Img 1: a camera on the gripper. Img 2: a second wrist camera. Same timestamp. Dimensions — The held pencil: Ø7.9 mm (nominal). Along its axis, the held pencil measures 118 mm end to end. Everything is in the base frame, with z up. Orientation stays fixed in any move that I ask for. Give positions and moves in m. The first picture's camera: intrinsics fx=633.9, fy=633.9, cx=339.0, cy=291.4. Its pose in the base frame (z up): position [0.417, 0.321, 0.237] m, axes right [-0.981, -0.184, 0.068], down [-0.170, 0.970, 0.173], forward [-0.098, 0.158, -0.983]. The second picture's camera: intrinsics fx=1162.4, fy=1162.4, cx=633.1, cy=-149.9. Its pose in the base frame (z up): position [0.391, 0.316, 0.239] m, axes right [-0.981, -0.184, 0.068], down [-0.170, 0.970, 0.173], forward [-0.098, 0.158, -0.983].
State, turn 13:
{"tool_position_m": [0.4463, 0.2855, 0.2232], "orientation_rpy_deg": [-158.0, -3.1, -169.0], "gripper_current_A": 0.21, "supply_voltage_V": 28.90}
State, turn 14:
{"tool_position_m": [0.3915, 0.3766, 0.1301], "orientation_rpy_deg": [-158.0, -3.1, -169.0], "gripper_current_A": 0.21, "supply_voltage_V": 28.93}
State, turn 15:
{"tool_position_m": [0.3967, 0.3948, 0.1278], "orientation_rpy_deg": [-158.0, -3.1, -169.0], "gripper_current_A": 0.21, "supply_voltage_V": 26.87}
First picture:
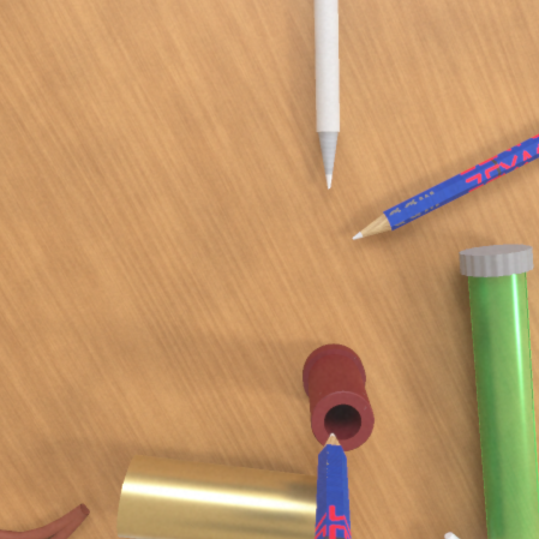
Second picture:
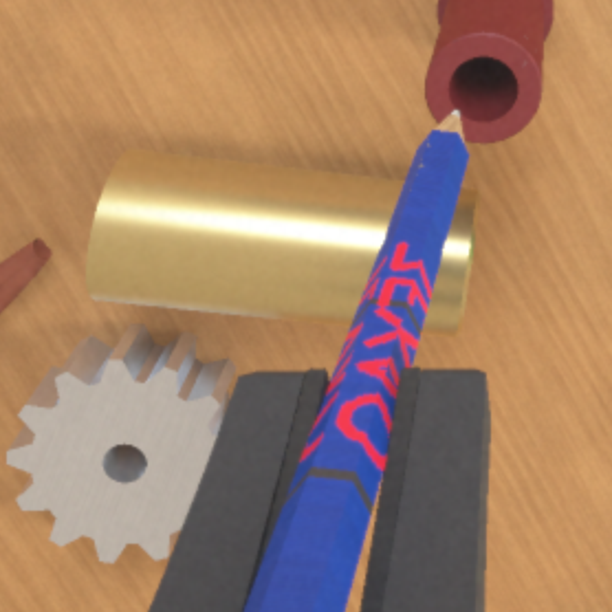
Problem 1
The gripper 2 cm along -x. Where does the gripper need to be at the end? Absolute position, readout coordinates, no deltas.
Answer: [0.3767, 0.3948, 0.1278]
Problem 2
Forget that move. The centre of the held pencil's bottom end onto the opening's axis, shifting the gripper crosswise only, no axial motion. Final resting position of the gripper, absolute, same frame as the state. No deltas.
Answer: [0.3930, 0.3941, 0.1278]
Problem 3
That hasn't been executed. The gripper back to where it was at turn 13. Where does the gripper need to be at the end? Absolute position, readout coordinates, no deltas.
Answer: [0.4463, 0.2855, 0.2232]
